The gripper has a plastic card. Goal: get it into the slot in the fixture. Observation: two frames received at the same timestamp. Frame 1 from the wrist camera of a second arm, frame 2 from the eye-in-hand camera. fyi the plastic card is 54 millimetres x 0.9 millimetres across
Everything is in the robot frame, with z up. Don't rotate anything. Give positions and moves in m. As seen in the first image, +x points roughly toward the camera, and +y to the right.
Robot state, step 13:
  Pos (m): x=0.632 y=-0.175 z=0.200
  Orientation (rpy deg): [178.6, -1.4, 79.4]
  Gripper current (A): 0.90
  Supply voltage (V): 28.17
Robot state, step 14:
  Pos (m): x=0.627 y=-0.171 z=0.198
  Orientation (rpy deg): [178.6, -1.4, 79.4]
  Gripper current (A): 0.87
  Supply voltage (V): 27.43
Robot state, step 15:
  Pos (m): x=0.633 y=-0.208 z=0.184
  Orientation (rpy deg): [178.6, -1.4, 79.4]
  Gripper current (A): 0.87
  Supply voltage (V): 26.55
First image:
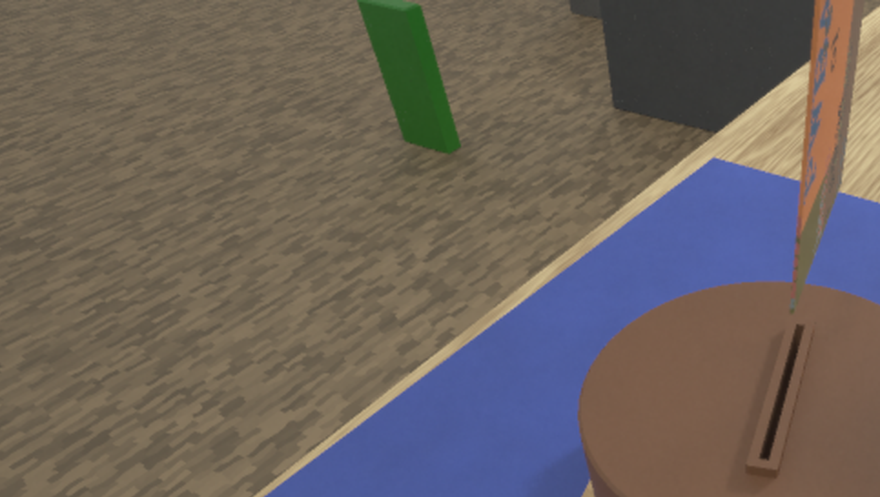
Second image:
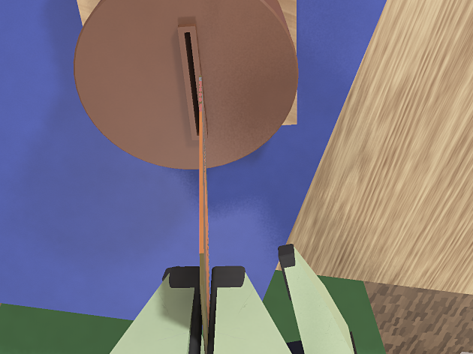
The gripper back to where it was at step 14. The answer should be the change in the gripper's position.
x=-0.006 y=0.037 z=0.014

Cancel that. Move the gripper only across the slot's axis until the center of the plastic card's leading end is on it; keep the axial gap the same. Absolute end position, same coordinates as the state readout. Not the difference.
x=0.634 y=-0.215 z=0.184
